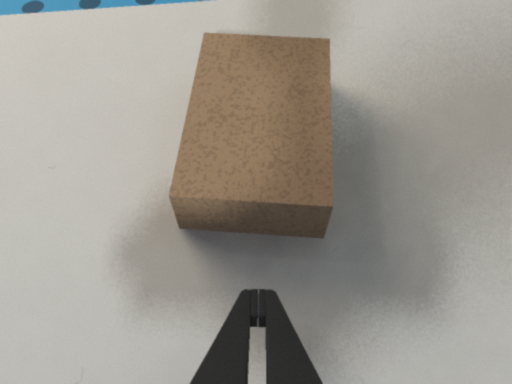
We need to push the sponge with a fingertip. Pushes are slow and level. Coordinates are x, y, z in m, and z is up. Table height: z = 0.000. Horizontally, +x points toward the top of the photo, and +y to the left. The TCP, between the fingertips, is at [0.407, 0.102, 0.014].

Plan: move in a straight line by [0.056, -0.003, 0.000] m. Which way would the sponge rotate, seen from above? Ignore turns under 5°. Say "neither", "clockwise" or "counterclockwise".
neither

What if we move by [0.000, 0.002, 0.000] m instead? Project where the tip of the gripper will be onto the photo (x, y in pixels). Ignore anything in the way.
[253, 294]
